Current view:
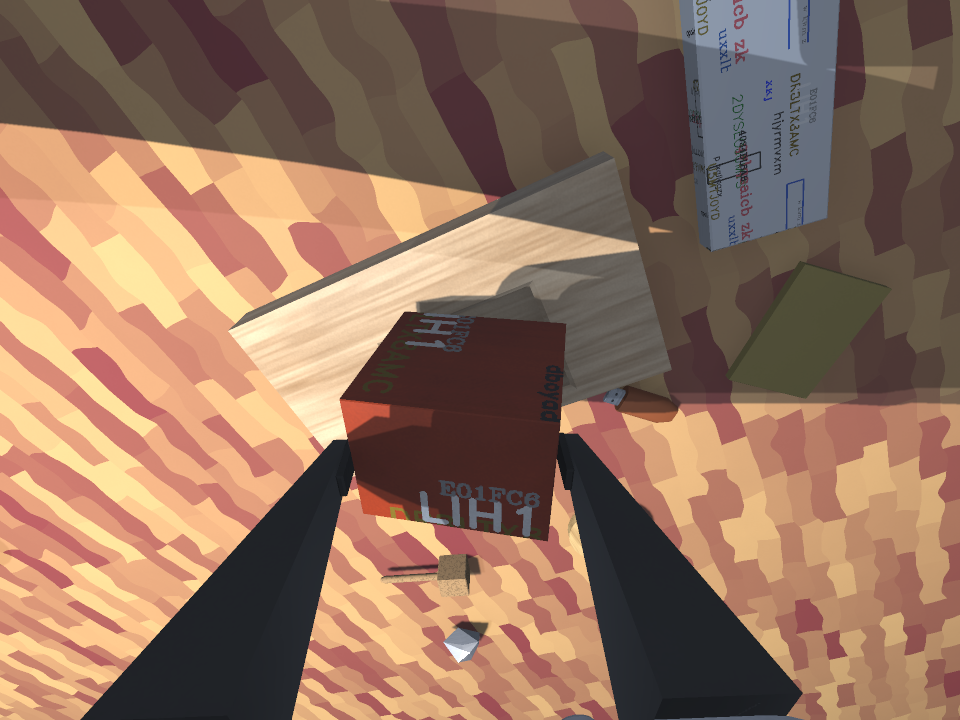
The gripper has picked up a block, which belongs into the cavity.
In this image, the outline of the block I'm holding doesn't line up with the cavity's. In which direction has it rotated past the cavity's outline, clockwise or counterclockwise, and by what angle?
Clockwise, 24°.
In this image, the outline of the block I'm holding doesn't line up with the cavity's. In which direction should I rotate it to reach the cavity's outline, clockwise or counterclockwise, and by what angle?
Counterclockwise, 24°.
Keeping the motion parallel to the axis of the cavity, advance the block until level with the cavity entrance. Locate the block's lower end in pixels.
(483, 353)
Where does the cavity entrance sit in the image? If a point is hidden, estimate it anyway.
(479, 367)
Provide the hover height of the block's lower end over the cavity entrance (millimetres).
12
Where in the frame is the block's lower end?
(483, 369)
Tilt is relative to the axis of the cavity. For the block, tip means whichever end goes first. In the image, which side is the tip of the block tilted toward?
Right
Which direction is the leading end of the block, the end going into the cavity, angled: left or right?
right
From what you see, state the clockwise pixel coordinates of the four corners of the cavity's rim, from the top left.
(384, 345), (529, 287), (571, 387), (438, 432)
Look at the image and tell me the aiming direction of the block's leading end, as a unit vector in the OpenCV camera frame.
[0.18, -0.52, 0.84]
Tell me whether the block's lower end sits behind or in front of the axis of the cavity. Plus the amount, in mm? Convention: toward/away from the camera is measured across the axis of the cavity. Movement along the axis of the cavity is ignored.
6 mm in front
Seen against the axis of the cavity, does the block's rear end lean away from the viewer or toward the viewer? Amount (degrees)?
1° away
